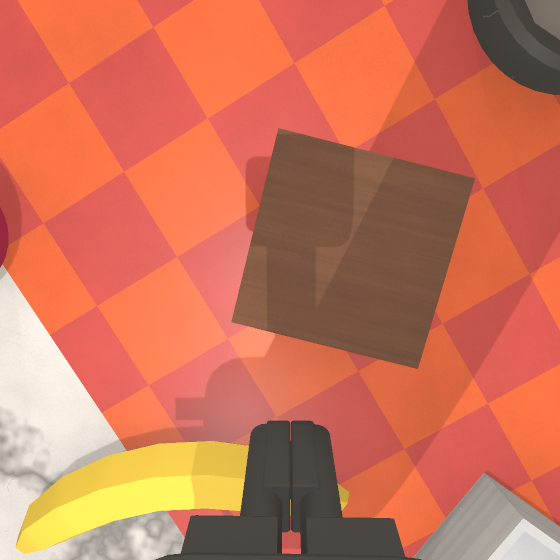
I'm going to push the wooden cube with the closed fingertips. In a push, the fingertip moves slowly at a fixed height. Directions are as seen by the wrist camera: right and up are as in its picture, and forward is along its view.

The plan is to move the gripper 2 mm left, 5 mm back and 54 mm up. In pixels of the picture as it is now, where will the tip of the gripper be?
(286, 294)

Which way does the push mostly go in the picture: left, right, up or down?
up

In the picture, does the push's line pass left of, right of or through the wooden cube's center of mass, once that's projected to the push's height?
Left of it

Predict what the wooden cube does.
It slides, and turns clockwise by about 15° (seen from above).

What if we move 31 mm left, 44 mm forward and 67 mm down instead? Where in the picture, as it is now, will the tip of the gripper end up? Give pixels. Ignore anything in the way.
(224, 540)

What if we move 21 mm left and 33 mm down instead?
(233, 532)

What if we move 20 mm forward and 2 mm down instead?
(288, 424)

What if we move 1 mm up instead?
(291, 438)

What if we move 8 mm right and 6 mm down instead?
(310, 457)

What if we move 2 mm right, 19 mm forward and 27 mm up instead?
(293, 356)

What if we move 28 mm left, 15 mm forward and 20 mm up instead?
(219, 375)
